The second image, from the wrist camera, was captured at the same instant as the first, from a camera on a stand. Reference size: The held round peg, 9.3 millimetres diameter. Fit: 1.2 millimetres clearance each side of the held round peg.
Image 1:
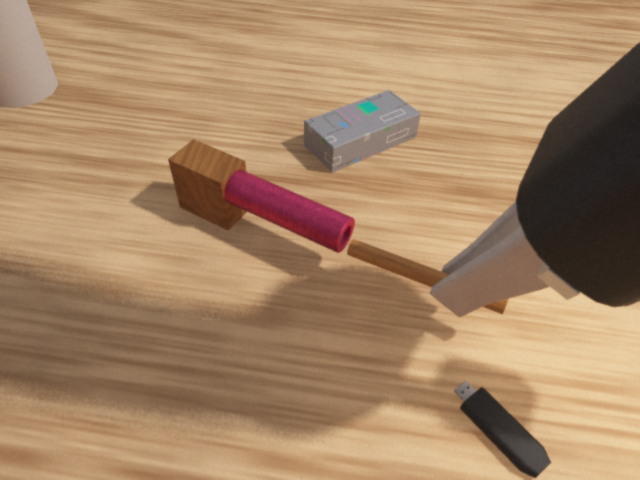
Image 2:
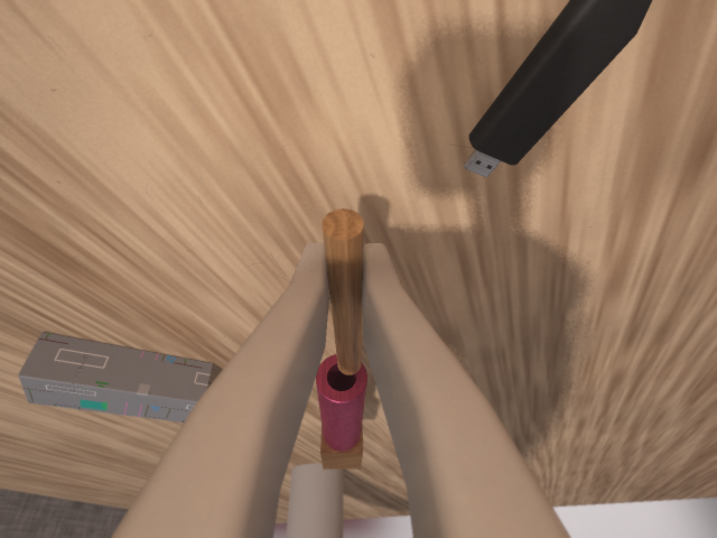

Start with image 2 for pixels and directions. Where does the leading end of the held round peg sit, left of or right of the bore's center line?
right
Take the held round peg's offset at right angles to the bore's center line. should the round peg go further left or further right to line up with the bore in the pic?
further left
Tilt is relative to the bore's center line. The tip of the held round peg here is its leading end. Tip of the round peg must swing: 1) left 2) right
1
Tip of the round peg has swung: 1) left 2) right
2
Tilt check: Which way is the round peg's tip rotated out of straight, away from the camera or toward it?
The tip is rotated 3.2° away from the camera.
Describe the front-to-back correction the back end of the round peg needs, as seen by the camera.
Leaning away from the camera
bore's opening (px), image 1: (346, 235)
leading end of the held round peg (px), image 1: (350, 247)
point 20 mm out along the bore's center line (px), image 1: (380, 250)
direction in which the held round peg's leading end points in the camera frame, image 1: [-0.88, -0.34, 0.33]
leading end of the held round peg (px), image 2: (349, 363)
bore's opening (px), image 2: (341, 376)
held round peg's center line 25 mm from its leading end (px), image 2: (348, 335)
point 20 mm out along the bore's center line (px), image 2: (341, 354)
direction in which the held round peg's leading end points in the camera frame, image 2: [0.00, 0.58, 0.82]
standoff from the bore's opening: 4.7 mm
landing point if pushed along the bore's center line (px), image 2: (349, 368)
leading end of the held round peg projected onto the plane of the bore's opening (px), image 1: (343, 243)
